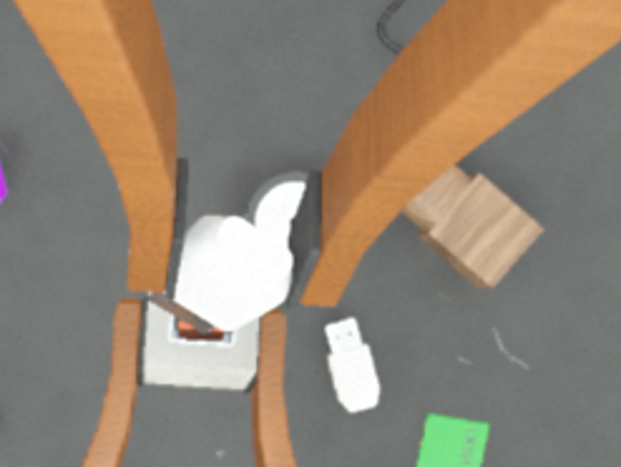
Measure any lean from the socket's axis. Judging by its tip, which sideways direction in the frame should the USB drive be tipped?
Right
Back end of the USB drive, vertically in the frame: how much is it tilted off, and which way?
2°, down
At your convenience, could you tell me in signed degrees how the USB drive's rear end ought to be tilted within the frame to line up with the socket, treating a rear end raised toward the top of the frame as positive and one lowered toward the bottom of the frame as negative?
+2°
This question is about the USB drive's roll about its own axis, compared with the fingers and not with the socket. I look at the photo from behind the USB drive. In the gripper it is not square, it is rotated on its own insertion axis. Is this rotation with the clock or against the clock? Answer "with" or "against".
with
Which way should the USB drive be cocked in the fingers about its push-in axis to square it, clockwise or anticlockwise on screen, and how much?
anticlockwise, 24°
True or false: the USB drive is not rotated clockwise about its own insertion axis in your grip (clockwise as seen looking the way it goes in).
False
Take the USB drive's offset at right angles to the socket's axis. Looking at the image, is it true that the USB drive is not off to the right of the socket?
Yes
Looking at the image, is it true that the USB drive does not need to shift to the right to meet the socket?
No
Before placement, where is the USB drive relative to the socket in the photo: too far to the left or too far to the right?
It's too far to the left.
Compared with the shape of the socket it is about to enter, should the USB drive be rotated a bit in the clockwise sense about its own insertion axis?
No
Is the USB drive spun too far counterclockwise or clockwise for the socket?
Clockwise
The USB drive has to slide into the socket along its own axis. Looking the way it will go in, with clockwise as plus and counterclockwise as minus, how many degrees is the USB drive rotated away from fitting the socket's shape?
+25°
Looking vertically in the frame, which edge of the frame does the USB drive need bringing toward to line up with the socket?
The top edge
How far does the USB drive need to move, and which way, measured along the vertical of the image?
1.4 mm toward the top
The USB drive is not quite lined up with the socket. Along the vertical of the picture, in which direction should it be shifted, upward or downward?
Upward
